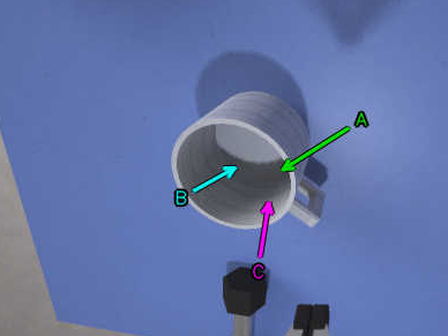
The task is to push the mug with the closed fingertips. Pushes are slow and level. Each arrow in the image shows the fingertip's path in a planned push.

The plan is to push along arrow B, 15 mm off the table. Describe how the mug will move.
It slides along with almost no turn.
